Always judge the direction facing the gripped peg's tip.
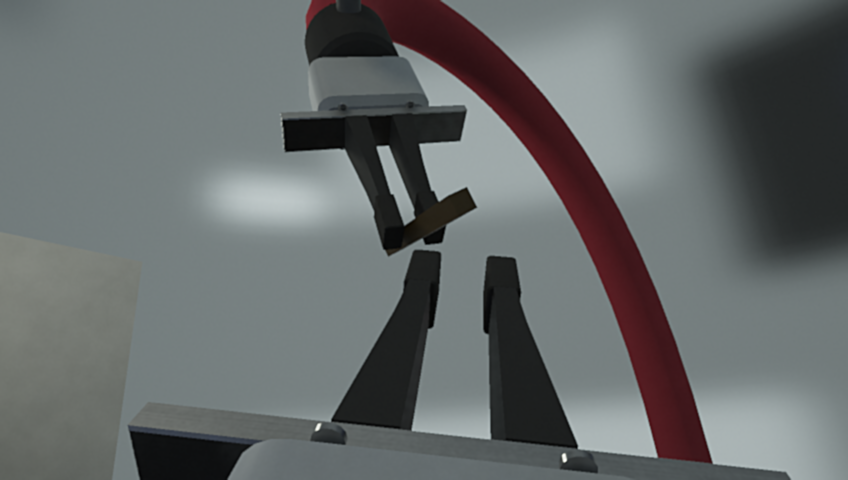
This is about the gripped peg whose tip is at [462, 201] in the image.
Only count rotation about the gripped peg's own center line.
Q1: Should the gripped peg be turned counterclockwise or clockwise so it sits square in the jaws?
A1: Clockwise
